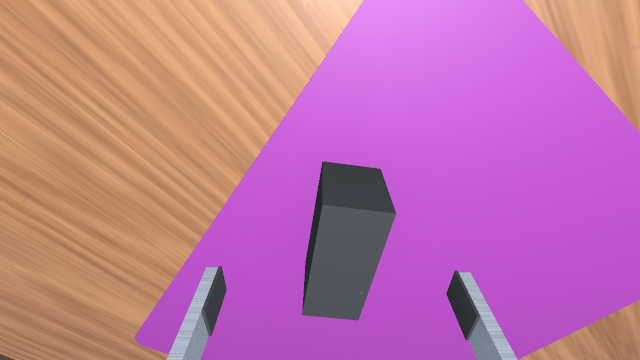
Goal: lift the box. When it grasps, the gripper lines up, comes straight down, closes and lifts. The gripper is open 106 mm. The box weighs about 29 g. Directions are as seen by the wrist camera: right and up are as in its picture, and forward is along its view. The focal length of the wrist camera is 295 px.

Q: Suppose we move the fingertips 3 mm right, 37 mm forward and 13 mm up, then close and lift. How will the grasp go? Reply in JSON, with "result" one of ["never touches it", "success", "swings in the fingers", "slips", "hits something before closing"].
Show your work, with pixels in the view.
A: Open fingertips: [249, 235] and [427, 238]
Their height above the table: 16 mm
Way in: clear.
The fingers overlap it by 26 mm from their tips.
Width at the pads: 35 mm
Once gripped, the pads press on it about 5° from head-on.
Weight: about 29 g
Center of mass: [340, 242], 0 mm horizontally from the middle of where it's gripped
The pads can hold that.
Answer: {"result": "success"}
